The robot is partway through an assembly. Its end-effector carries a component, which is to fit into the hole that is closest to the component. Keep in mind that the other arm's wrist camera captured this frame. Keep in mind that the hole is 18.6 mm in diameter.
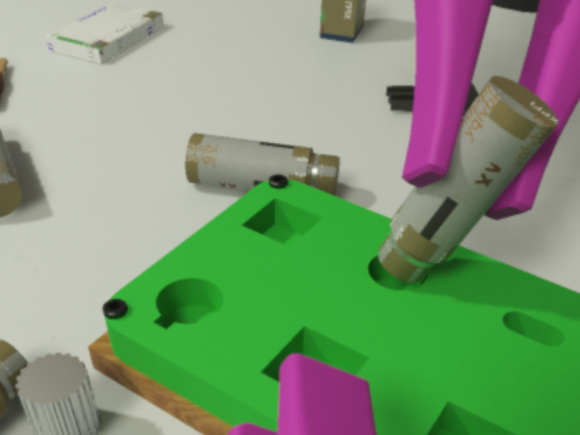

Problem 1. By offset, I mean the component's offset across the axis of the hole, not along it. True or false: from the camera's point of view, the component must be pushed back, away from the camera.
True
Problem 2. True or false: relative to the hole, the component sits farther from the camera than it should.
False
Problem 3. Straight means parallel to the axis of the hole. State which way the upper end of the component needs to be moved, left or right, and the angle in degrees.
Left, 22.7 degrees
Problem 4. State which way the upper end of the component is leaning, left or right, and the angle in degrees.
Right, 22.7 degrees
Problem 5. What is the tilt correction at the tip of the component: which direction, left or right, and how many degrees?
Right, 22.7°
